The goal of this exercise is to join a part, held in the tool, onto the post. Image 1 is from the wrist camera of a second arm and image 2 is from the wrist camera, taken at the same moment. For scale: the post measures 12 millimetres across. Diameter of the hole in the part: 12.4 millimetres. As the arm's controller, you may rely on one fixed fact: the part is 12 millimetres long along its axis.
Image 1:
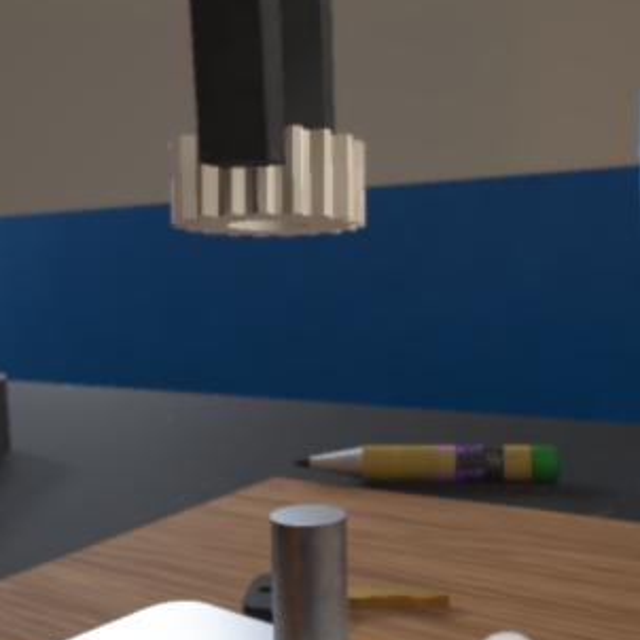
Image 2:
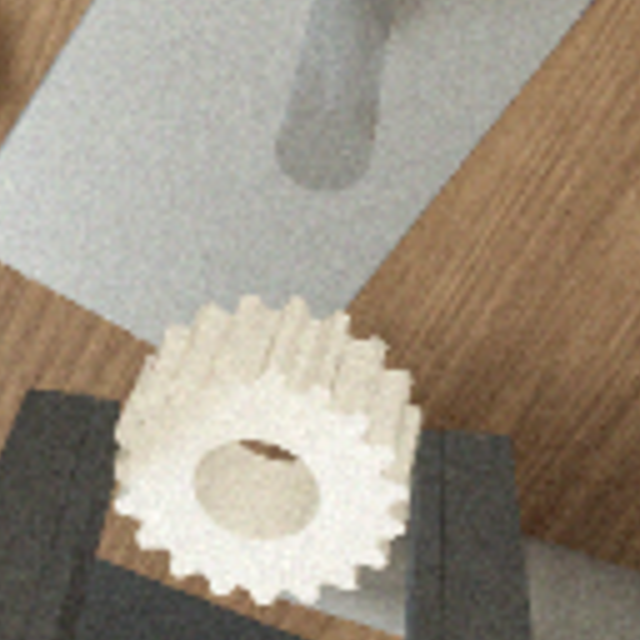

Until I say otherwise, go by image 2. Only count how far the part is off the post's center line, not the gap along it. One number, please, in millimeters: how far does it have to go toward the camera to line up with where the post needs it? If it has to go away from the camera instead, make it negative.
+4.7 mm
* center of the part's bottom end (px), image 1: (269, 225)
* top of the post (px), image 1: (307, 514)
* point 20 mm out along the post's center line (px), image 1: (304, 389)
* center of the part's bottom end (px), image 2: (280, 413)
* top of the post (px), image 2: (323, 151)
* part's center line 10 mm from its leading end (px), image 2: (260, 477)
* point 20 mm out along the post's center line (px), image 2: (305, 238)
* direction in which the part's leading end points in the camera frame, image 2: [0.13, -0.48, 0.87]
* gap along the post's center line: 45.4 mm
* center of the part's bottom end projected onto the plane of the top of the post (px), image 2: (324, 184)
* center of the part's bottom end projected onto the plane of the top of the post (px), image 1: (278, 514)

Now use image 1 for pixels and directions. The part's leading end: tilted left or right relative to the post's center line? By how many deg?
1° left

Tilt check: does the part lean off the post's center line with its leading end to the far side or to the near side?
near side

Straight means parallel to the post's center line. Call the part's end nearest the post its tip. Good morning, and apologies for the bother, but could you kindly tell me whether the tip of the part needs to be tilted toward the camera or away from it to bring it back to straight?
Away
